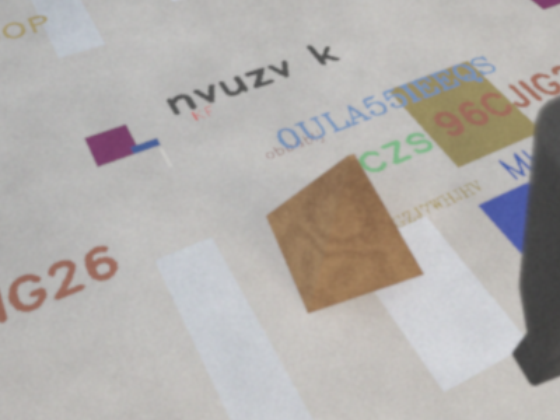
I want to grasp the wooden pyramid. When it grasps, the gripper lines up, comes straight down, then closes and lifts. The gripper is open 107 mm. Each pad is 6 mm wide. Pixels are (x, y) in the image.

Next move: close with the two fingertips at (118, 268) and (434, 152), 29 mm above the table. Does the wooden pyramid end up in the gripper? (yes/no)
yes
